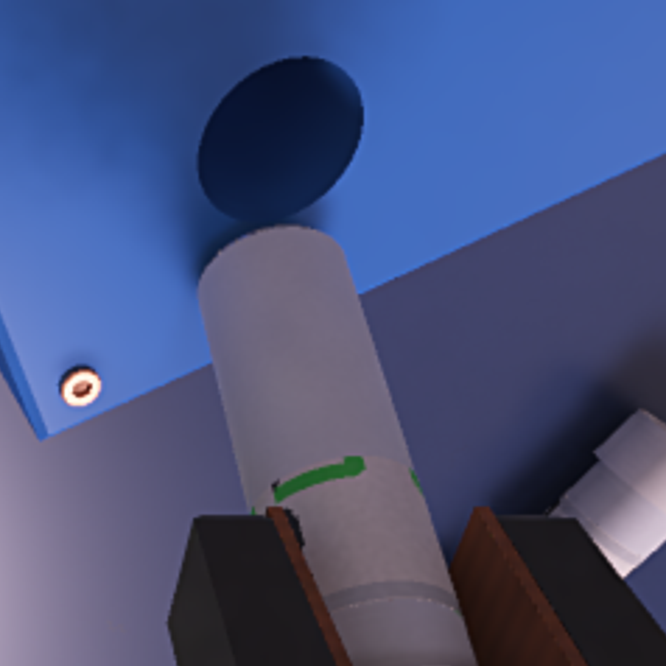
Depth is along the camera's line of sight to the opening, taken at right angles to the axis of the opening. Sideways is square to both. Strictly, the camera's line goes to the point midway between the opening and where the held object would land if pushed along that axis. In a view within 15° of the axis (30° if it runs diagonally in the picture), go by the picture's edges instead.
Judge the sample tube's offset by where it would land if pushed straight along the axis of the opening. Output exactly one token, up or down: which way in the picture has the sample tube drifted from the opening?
down
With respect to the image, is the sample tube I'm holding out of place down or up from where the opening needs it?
down
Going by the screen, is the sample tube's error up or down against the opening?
The error is down on the screen.
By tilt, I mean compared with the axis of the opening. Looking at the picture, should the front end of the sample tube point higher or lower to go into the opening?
lower
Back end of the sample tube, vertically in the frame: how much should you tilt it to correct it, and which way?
19°, up
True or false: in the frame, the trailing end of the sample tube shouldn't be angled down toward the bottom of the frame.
True
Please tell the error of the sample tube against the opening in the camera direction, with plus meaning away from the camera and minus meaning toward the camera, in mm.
+8.1 mm
